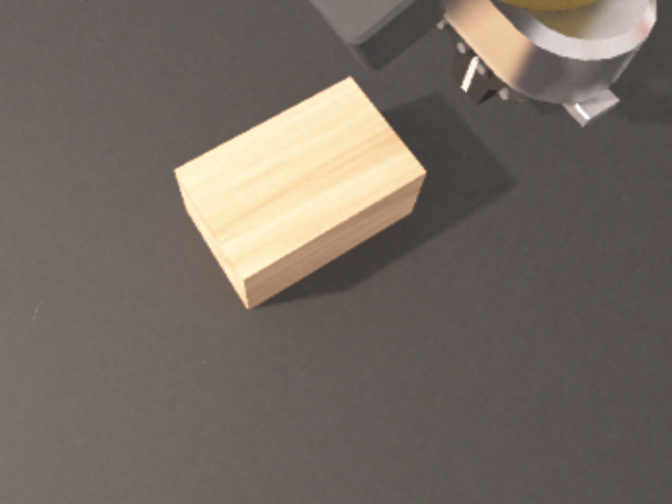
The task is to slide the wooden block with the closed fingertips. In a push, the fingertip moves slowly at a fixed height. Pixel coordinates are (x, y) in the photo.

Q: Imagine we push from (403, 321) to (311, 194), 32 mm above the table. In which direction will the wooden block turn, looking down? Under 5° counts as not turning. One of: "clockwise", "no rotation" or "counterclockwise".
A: no rotation
